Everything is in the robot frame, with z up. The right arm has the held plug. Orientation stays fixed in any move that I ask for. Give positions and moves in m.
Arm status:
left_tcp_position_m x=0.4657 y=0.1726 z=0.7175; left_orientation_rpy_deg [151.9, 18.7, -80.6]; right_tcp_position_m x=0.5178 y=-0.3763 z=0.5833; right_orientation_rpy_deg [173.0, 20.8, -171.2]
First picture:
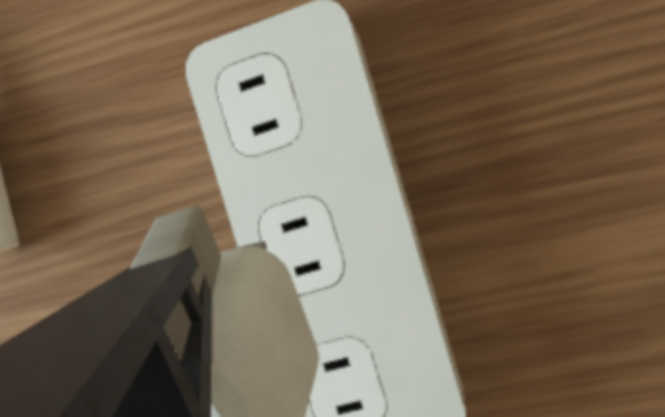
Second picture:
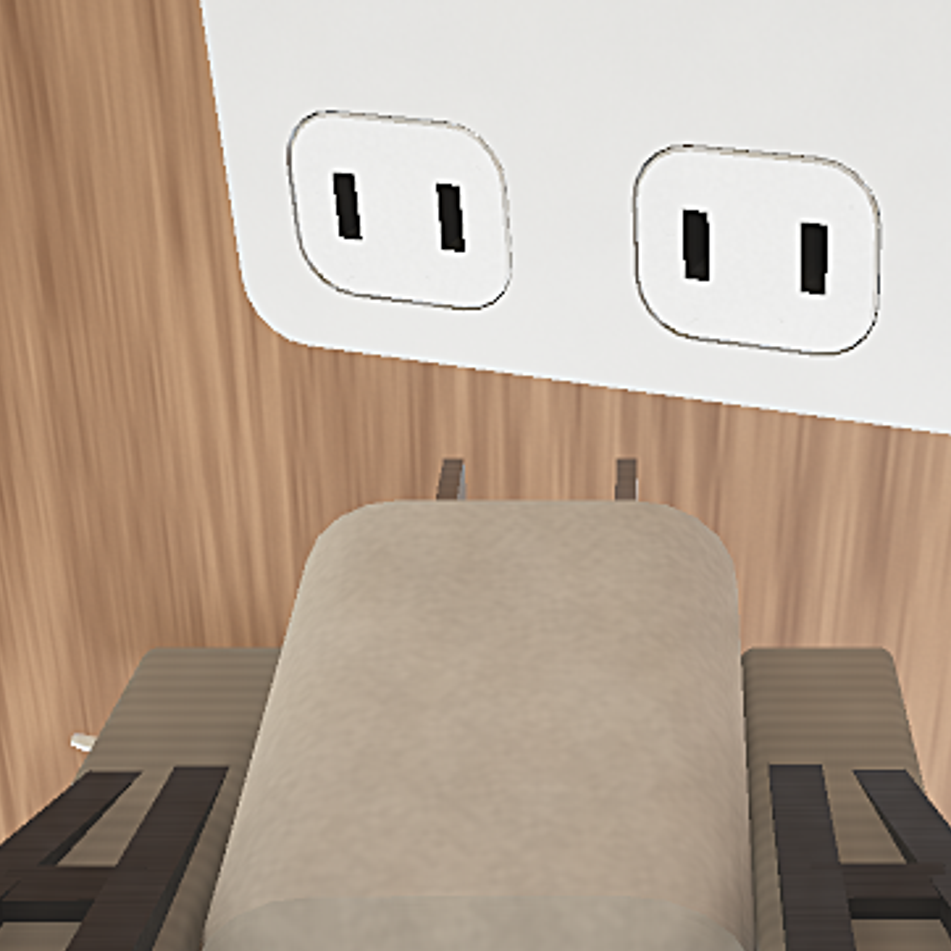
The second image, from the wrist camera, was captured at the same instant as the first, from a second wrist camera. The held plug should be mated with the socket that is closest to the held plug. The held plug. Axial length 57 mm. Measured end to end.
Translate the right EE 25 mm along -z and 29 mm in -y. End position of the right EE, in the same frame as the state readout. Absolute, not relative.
x=0.5178 y=-0.4053 z=0.5583

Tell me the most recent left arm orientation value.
[151.9, 18.7, -80.6]
